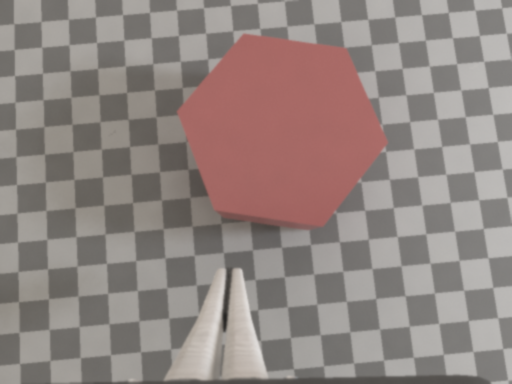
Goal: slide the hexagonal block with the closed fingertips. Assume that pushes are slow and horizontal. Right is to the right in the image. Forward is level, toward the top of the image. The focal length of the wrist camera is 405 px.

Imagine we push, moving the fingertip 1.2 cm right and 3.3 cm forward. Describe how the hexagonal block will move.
It slides along with almost no turn.

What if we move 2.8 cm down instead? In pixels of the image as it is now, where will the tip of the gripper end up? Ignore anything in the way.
(233, 271)

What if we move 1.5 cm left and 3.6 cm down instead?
(203, 270)

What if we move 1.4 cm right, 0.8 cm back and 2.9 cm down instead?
(264, 288)
